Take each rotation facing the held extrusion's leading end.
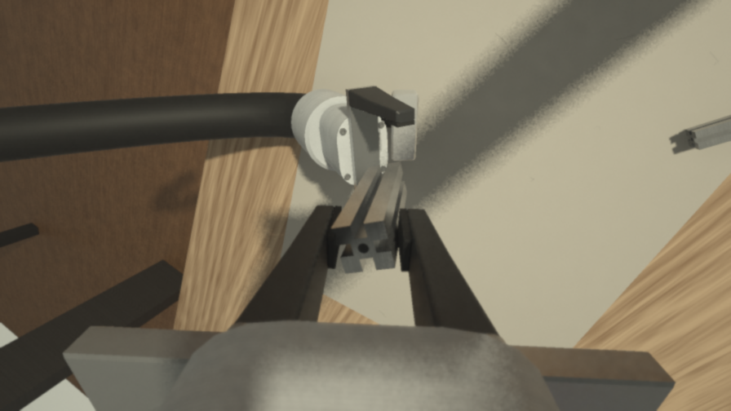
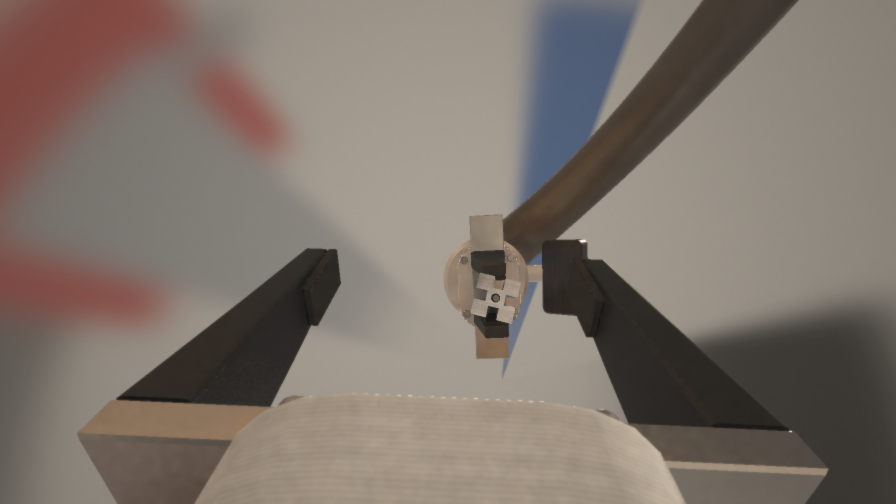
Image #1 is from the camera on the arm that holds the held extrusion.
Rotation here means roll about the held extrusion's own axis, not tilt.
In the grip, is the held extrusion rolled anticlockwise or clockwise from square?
Clockwise
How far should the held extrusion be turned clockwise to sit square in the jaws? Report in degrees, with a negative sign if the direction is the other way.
-16
